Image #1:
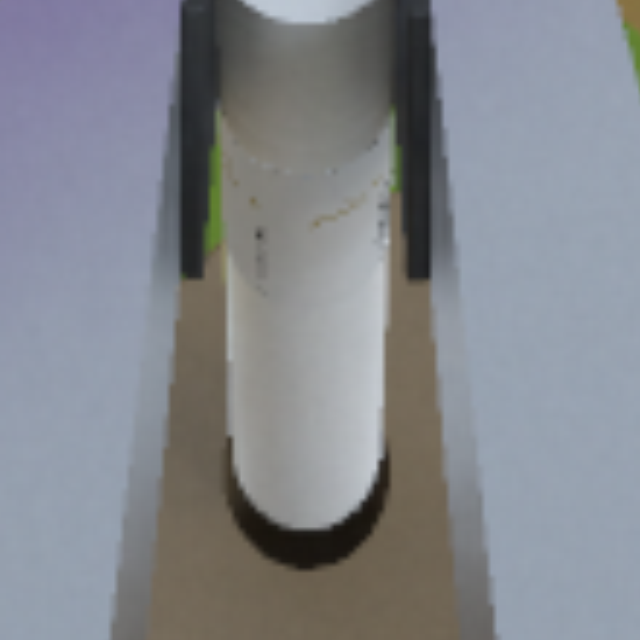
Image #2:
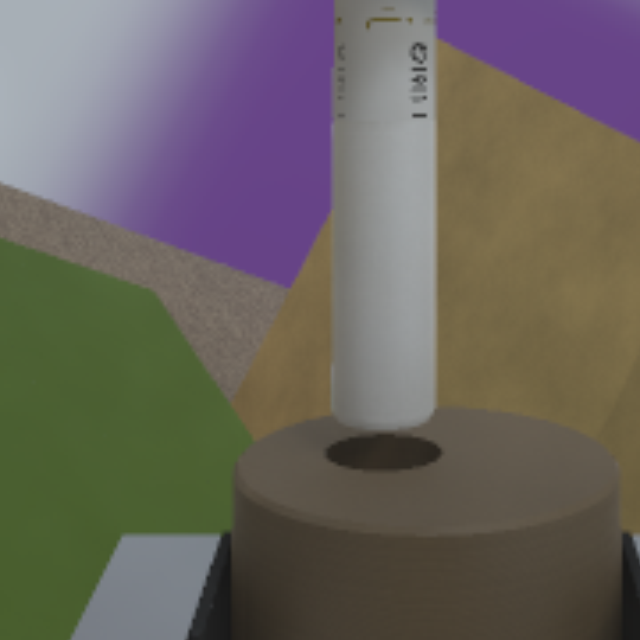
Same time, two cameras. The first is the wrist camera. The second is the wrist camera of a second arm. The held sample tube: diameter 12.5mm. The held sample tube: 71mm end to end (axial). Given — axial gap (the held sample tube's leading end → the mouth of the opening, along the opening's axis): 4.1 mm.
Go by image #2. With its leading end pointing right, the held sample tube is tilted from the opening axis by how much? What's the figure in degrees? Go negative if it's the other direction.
0

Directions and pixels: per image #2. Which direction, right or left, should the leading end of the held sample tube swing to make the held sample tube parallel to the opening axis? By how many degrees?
0 degrees
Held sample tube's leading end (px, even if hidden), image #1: (306, 445)
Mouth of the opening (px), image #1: (306, 467)
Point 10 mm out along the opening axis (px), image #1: (306, 410)
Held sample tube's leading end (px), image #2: (383, 416)
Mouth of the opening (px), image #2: (383, 451)
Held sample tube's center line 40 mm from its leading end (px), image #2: (384, 83)
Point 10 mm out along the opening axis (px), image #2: (383, 366)
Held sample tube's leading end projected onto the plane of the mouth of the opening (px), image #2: (382, 452)
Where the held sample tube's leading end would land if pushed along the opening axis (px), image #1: (306, 468)
